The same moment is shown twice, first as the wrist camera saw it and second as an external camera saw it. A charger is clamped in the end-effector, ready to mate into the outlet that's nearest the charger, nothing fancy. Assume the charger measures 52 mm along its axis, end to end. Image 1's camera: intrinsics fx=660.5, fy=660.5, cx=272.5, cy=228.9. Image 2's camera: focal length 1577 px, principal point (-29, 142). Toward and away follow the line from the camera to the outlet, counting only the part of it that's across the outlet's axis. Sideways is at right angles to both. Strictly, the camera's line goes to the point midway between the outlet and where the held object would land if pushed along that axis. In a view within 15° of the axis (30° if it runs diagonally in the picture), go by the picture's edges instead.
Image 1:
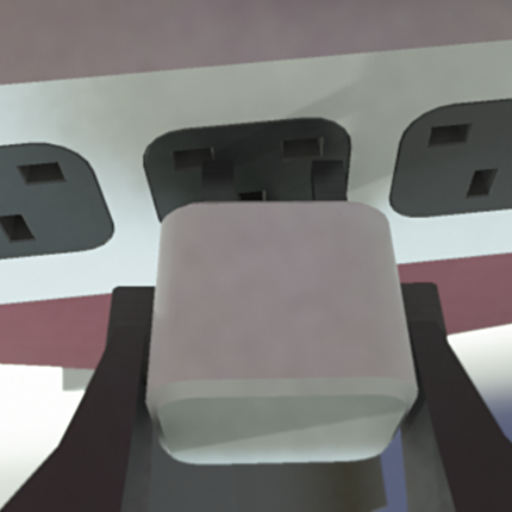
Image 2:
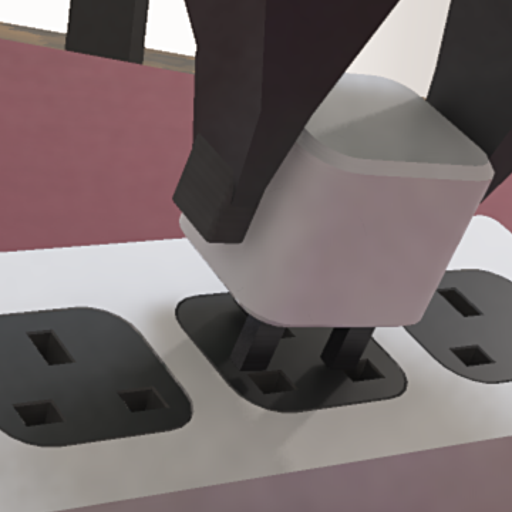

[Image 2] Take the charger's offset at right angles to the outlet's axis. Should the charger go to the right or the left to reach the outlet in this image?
The right
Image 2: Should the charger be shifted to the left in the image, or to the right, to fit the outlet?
It should be shifted to the right.
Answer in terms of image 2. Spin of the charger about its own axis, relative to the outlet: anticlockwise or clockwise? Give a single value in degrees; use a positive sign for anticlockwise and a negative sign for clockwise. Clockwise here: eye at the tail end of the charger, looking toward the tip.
-3
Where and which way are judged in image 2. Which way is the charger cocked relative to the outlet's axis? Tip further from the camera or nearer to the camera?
nearer
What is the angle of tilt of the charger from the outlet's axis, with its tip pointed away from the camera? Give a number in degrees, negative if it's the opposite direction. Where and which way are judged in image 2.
-3
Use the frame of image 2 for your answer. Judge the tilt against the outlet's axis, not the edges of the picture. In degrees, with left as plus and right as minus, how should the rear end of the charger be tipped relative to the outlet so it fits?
+3°
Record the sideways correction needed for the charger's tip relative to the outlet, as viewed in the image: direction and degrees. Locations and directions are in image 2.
Right, 3°
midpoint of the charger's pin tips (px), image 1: (271, 194)
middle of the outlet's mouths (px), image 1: (250, 184)
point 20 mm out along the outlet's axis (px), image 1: (258, 263)
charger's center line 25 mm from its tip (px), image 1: (275, 295)
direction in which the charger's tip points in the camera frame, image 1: [-0.03, -0.81, 0.58]
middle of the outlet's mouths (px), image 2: (290, 345)
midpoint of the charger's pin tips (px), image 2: (268, 335)
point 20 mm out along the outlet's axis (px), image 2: (322, 265)
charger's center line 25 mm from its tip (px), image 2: (314, 233)
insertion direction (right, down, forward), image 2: [-0.22, 0.85, 0.48]
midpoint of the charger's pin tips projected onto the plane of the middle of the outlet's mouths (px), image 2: (266, 339)
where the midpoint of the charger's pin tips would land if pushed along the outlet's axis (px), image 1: (270, 190)
